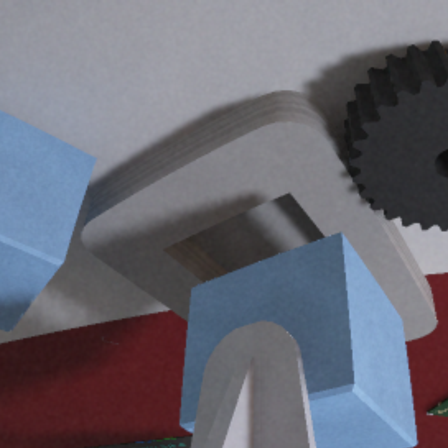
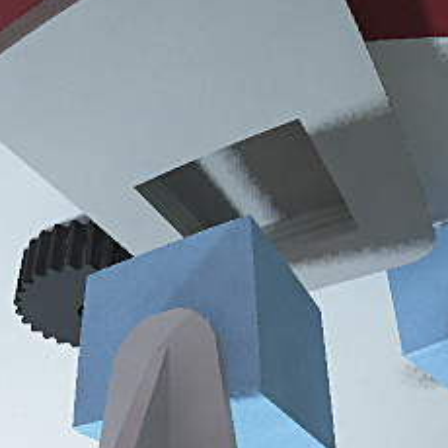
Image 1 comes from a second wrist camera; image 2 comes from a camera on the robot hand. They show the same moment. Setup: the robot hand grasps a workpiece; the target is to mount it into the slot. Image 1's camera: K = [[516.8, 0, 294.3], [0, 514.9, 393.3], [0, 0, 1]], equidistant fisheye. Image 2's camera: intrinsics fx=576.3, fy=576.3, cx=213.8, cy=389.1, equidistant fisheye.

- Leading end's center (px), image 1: [302, 300]
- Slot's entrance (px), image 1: [263, 262]
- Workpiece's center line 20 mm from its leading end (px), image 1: [304, 370]
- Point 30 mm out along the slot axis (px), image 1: [261, 354]
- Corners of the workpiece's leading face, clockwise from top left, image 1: [197, 285], [339, 232], [397, 315], [276, 349]
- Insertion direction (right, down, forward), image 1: [-0.02, -0.91, 0.41]
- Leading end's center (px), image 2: [209, 289]
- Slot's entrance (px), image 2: [253, 207]
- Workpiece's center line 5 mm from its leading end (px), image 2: [209, 307]
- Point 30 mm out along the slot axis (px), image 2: [261, 313]
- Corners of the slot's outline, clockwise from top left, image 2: [133, 187], [298, 118], [359, 229], [219, 274]
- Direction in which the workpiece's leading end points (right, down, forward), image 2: [-0.02, -0.91, 0.41]
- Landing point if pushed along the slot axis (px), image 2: [208, 227]
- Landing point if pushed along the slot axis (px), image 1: [300, 245]
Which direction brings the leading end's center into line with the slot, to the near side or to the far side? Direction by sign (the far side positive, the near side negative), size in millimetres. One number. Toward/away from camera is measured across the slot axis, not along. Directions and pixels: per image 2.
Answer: -6.9
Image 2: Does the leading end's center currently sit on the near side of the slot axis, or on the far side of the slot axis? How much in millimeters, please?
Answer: Far side, 6.9 mm
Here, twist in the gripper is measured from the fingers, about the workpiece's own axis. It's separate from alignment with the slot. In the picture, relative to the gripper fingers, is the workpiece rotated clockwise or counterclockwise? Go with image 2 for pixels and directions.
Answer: It's rotated counterclockwise.
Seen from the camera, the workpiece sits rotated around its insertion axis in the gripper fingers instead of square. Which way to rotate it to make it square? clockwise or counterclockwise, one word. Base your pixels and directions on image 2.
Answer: clockwise
